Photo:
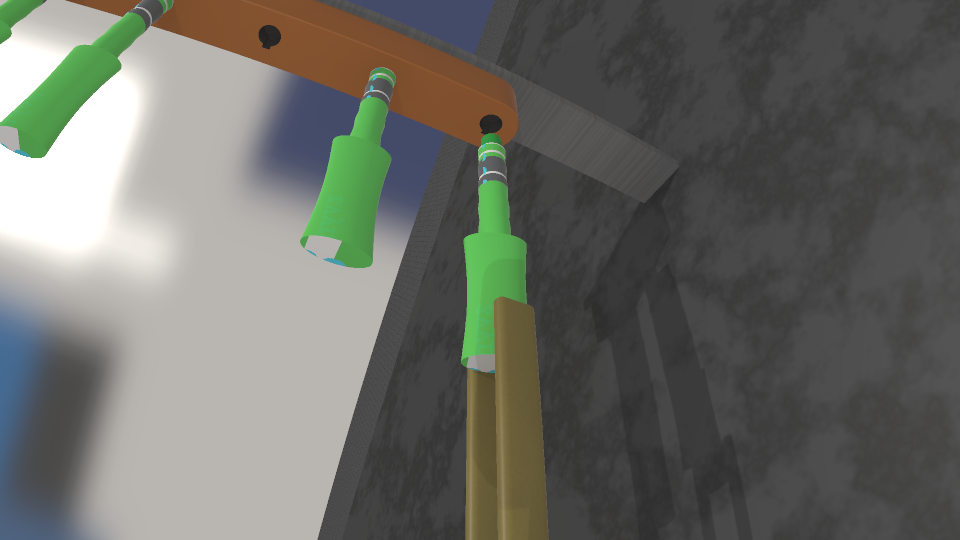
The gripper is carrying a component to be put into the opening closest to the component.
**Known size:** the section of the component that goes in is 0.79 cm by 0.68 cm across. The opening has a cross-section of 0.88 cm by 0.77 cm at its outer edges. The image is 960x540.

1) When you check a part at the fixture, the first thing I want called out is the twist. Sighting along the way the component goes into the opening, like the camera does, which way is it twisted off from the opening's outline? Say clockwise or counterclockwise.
counterclockwise

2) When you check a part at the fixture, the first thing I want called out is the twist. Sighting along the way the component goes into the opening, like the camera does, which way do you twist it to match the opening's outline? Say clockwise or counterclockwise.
clockwise

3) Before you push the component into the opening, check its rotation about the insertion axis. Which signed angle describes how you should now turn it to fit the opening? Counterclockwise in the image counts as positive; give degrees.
-20°
